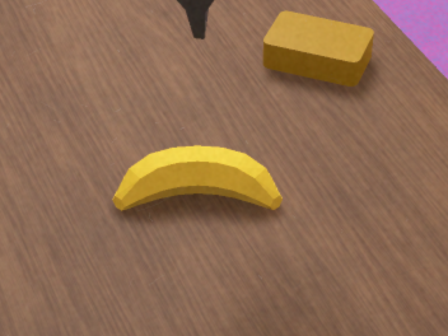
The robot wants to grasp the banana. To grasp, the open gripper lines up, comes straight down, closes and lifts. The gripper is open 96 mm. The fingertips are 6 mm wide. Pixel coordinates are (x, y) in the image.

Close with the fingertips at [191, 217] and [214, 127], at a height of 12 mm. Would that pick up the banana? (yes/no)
yes
